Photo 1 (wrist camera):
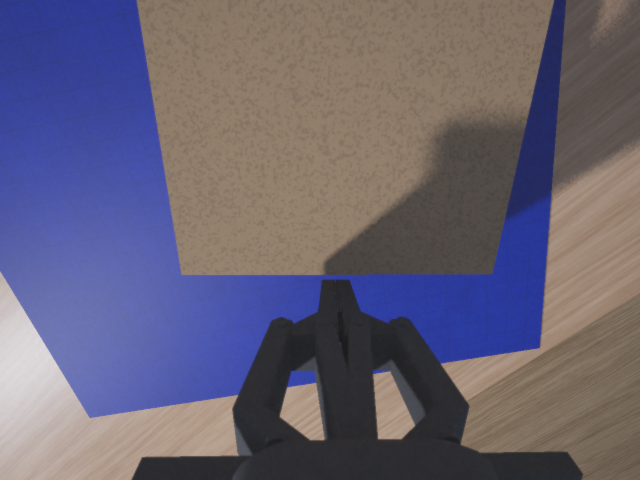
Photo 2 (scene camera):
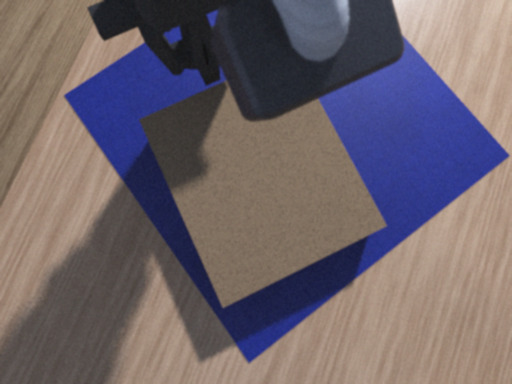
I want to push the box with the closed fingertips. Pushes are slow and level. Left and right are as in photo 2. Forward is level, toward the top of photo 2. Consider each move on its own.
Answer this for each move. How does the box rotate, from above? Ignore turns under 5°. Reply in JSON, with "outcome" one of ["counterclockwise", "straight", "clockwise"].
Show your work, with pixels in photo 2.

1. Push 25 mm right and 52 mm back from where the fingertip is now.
Center of mass: (259, 175)
Path: (209, 74) to (241, 140)
The line of the push goes through the center of mass.
That leaves almost no lever to turn it.
Answer: {"outcome": "straight"}

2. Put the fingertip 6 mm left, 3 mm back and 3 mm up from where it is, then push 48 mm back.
Center of mass: (259, 175)
Path: (200, 76) to (198, 136)
Looking along the push, its line passes 45 mm right of the center of mass.
Pushing on the right turns it counterclockwise.
Answer: {"outcome": "counterclockwise"}

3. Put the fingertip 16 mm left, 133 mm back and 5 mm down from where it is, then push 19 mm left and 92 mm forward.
Center of mass: (259, 175)
Path: (183, 249) to (162, 127)
Looking along the push, its line passes 64 mm left of the center of mass.
Pushing on the left turns it clockwise.
Answer: {"outcome": "clockwise"}

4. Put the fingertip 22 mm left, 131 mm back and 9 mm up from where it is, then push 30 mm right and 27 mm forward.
Center of mass: (259, 175)
Path: (169, 248) to (215, 209)
Looking along the push, its line passes 2 mm left of the center of mass.
That leaves almost no lever to turn it.
Answer: {"outcome": "straight"}

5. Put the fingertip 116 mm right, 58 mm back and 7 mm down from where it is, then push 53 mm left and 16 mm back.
Center of mass: (259, 175)
Path: (361, 150) to (292, 170)
Looking along the push, its line passes 1 mm left of the center of mass.
That leaves almost no lever to turn it.
Answer: {"outcome": "straight"}

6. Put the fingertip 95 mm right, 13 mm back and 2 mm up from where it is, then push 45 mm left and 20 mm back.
Center of mass: (259, 175)
Path: (334, 88) to (274, 113)
Looking along the push, its line passes 38 mm right of the center of mass.
Pushing on the right turns it counterclockwise.
Answer: {"outcome": "counterclockwise"}

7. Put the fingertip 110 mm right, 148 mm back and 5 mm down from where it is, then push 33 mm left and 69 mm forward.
Center of mass: (259, 175)
Path: (359, 271) to (310, 176)
Looking along the push, its line passes 35 mm right of the center of mass.
Pushing on the right turns it counterclockwise.
Answer: {"outcome": "counterclockwise"}

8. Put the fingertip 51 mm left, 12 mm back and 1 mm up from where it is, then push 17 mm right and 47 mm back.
Center of mass: (259, 175)
Path: (140, 87) to (160, 147)
Looking along the push, its line passes 62 mm right of the center of mass.
Pushing on the right turns it counterclockwise.
Answer: {"outcome": "counterclockwise"}
